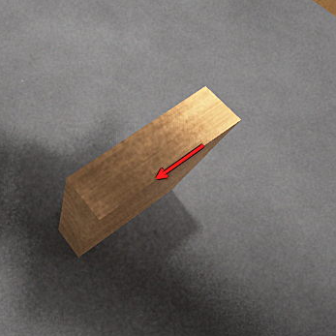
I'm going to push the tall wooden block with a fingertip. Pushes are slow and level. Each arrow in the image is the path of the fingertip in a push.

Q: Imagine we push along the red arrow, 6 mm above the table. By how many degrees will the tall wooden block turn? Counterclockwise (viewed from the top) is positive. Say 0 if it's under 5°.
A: 0
